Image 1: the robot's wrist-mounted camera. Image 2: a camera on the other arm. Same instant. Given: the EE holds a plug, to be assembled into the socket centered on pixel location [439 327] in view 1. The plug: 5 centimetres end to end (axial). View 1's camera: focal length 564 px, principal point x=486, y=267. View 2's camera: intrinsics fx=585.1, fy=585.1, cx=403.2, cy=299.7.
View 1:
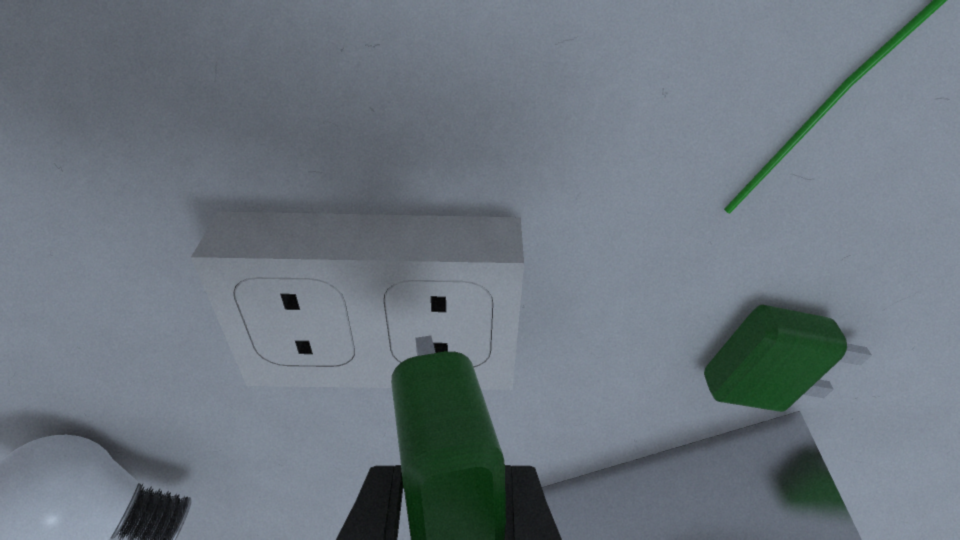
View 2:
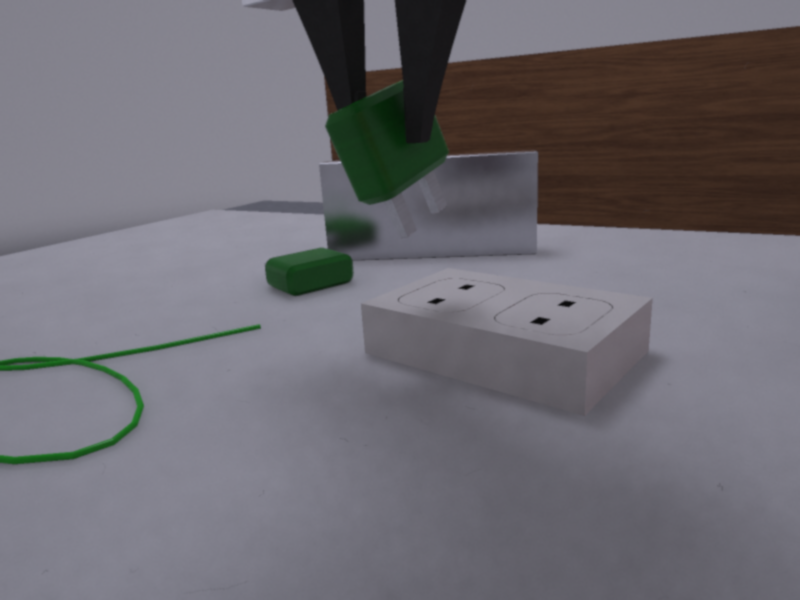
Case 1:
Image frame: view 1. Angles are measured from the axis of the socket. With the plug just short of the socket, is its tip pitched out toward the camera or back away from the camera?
Back away from the camera

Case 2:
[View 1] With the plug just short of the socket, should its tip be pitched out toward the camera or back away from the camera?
Out toward the camera

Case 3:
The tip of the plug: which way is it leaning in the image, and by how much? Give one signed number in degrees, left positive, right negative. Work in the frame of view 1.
10.9°

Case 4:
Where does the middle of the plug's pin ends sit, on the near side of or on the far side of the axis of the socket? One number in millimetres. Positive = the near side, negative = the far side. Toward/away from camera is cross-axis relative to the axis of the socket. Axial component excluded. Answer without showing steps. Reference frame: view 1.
+17.0

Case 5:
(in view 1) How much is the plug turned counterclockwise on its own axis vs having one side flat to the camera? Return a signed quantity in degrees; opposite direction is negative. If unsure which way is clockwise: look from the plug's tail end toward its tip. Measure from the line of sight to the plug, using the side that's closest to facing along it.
-5.0

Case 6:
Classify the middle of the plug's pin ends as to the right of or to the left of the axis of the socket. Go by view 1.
Left
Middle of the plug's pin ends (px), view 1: x=427, y=380
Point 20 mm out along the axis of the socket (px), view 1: x=435, y=377
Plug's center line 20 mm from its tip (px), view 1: x=438, y=433
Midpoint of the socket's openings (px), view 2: x=451, y=293
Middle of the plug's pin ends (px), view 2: x=424, y=222
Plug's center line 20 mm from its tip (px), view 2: x=404, y=173
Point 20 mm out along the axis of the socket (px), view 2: x=450, y=247
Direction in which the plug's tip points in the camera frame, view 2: [0.38, 0.86, 0.35]
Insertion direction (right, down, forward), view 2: [0.06, 0.95, 0.31]
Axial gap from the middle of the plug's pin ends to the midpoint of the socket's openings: 33.6 mm
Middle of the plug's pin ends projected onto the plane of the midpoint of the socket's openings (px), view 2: x=428, y=305
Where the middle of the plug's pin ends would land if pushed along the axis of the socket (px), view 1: x=435, y=290

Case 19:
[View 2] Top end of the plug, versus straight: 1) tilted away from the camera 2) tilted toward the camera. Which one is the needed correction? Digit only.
1

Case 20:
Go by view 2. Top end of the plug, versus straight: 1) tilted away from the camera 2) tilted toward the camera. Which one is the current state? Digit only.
2
